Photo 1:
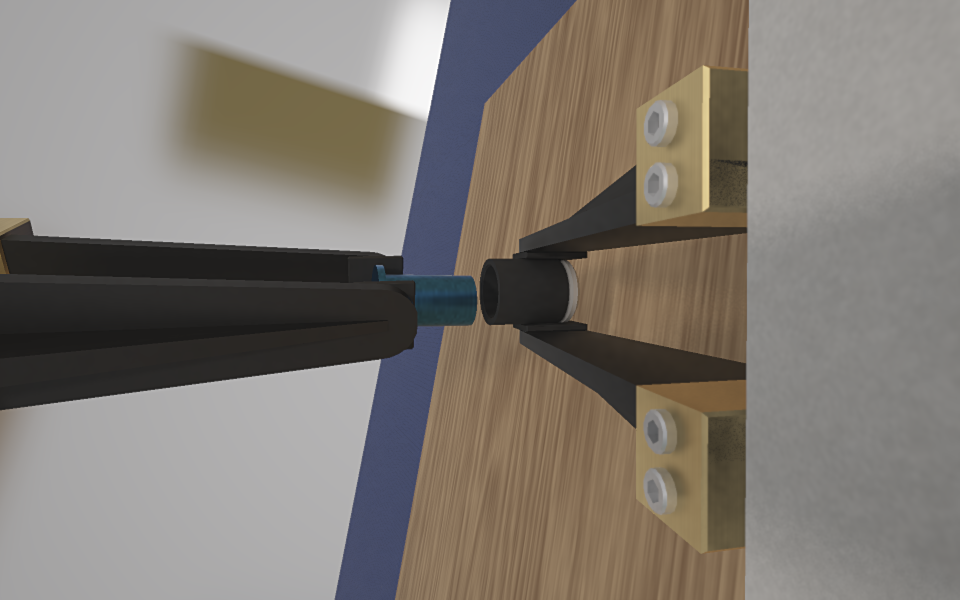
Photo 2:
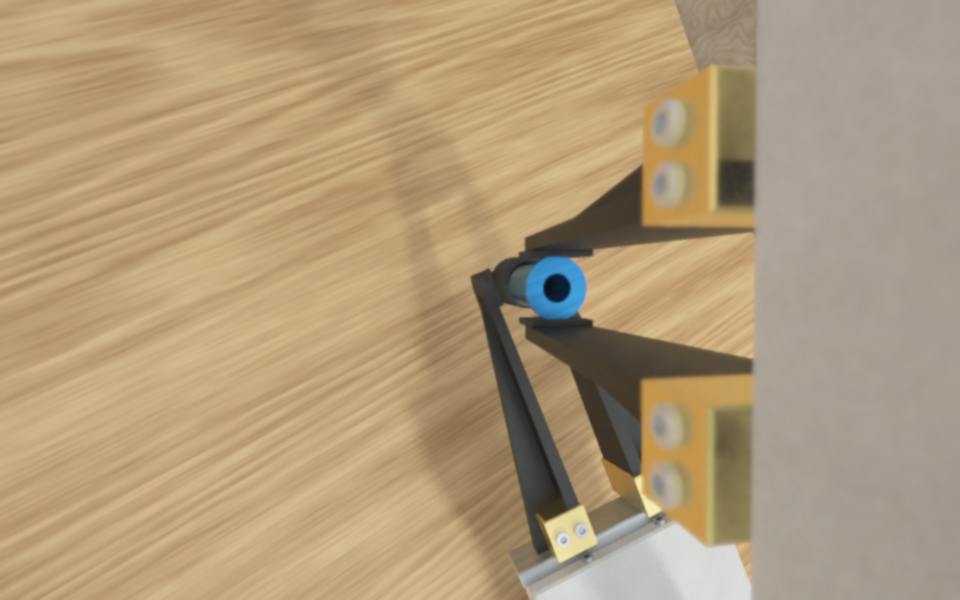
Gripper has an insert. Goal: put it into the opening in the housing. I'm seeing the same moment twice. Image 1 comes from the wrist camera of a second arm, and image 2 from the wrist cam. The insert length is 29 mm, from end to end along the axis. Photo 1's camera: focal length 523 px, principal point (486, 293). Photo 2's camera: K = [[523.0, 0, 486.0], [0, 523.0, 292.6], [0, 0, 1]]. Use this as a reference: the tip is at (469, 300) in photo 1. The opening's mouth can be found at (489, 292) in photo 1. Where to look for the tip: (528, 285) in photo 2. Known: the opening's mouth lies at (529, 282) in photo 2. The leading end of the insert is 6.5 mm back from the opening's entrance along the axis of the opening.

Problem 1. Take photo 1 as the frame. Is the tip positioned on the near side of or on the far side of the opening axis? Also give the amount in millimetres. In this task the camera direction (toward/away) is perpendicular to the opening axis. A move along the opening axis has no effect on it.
0 mm
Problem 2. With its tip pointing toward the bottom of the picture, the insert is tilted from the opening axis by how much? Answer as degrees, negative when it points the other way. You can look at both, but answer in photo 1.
1.0
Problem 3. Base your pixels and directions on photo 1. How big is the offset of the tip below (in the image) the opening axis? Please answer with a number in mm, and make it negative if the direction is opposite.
3
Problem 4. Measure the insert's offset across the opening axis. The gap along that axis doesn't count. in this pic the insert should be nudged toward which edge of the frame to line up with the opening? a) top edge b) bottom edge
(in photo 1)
a
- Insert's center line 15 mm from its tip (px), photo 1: (421, 300)
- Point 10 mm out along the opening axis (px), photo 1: (458, 292)
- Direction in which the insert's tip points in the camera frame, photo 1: [0.95, 0.00, 0.33]
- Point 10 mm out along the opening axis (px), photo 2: (537, 282)
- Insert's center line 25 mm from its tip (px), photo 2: (552, 287)
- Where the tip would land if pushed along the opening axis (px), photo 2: (523, 285)
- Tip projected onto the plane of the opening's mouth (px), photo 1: (489, 300)
